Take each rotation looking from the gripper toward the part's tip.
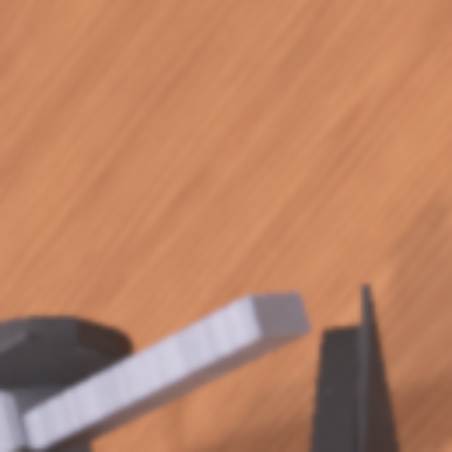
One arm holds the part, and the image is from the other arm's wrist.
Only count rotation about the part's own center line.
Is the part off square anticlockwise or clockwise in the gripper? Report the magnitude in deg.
18° clockwise
